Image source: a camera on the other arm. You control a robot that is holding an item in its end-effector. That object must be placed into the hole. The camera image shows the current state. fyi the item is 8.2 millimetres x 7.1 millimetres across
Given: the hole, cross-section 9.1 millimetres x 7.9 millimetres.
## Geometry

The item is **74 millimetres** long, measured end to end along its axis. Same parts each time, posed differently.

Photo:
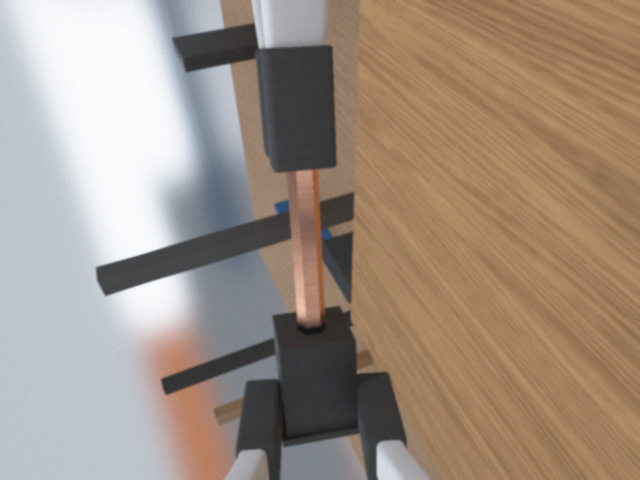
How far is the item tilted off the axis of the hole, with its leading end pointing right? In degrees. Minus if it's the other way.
0.0
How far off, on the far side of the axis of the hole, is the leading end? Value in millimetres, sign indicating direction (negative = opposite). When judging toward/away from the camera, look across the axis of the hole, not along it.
0.0
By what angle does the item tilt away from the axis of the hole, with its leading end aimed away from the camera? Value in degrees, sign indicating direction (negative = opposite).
0.0
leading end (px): (311, 320)
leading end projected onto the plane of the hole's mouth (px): (311, 326)
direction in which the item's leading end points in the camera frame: [0.05, 0.93, 0.37]

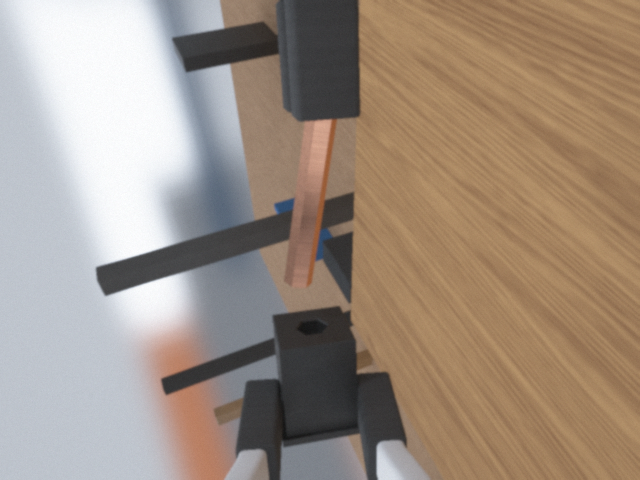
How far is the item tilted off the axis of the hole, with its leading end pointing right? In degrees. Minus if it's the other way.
-11.1
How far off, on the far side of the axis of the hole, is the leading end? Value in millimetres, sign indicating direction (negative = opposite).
2.8
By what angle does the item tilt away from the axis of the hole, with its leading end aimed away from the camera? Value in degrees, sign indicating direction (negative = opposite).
-0.3
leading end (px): (297, 282)
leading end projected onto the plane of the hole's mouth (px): (300, 322)
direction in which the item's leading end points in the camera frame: [-0.14, 0.93, 0.35]

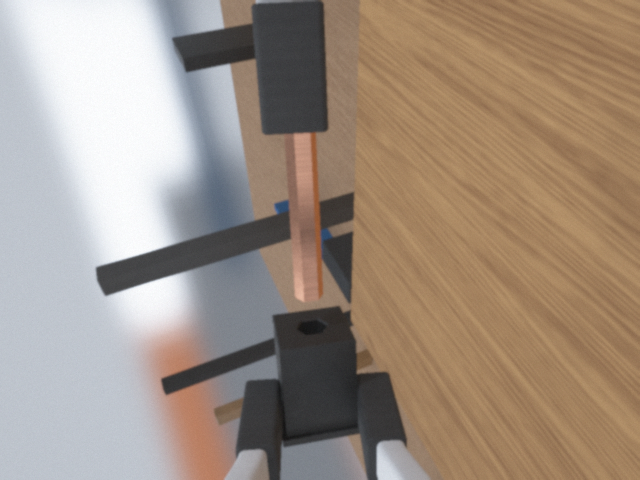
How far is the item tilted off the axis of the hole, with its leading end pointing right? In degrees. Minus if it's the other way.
-0.3
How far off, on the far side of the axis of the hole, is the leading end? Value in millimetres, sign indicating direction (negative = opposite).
-0.1
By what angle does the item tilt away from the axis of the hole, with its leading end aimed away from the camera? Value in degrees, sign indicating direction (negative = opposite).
-0.4
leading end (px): (309, 295)
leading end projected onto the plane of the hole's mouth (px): (311, 326)
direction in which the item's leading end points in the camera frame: [0.04, 0.93, 0.36]

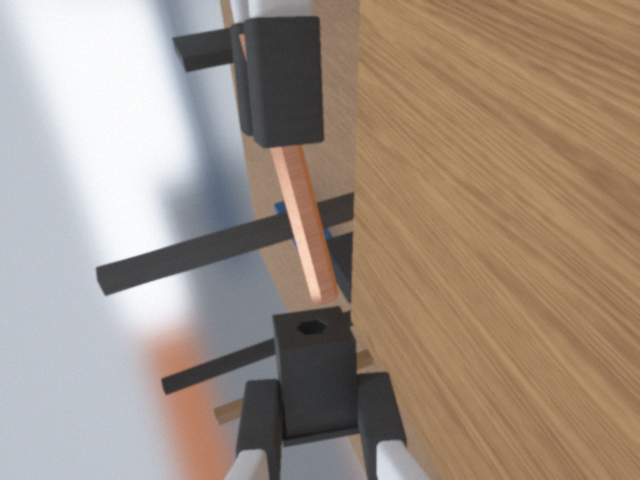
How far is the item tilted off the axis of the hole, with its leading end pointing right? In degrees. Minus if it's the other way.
10.4
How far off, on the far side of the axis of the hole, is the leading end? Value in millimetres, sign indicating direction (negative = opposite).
1.2
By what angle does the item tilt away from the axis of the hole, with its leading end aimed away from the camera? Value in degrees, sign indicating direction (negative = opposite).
1.9
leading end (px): (325, 297)
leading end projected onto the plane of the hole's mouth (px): (327, 323)
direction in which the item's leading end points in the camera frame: [0.23, 0.89, 0.39]

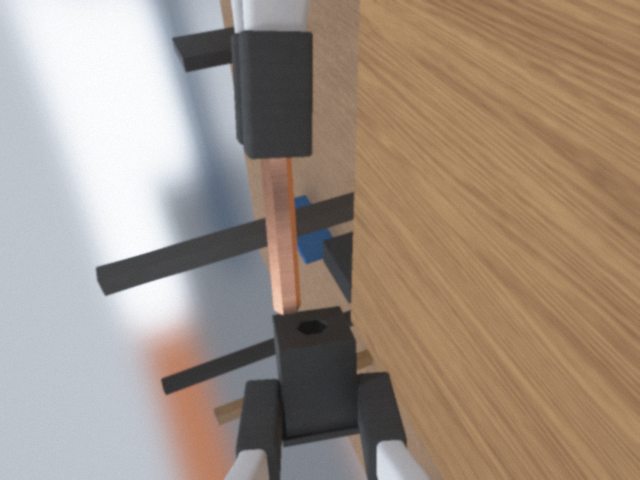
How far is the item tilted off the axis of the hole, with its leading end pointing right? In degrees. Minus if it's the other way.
-0.2
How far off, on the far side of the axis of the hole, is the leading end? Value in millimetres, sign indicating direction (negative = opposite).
3.0
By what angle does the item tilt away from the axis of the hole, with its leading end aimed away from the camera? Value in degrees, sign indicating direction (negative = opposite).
2.8
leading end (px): (287, 307)
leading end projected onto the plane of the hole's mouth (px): (288, 322)
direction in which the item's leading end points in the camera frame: [0.04, 0.91, 0.41]

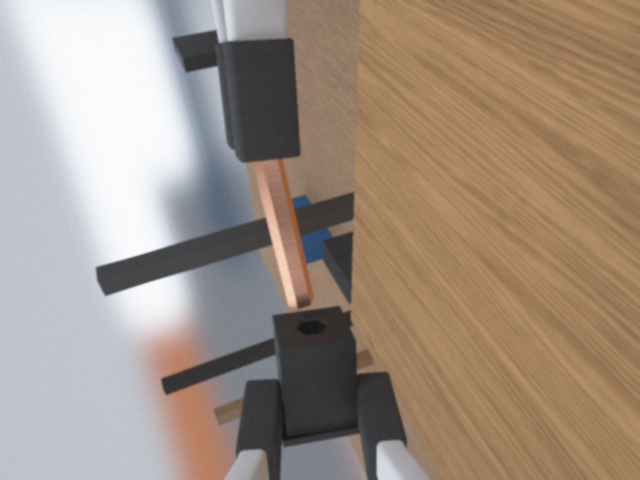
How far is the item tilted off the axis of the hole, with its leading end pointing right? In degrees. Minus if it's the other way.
8.2
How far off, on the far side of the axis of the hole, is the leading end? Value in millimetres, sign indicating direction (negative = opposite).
7.4
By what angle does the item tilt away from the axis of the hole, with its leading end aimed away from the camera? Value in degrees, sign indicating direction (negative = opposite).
2.6
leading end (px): (301, 301)
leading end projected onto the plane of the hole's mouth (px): (302, 314)
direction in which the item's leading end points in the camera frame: [0.19, 0.89, 0.41]

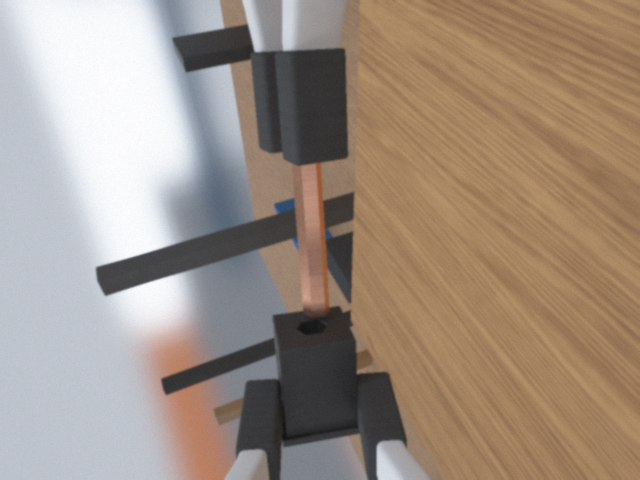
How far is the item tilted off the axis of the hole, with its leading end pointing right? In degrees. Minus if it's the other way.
0.6
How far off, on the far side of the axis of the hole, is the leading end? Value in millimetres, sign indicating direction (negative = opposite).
6.0
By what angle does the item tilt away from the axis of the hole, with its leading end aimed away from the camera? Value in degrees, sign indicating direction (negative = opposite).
-4.7
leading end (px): (316, 312)
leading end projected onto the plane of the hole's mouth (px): (316, 315)
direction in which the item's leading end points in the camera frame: [0.06, 0.95, 0.29]
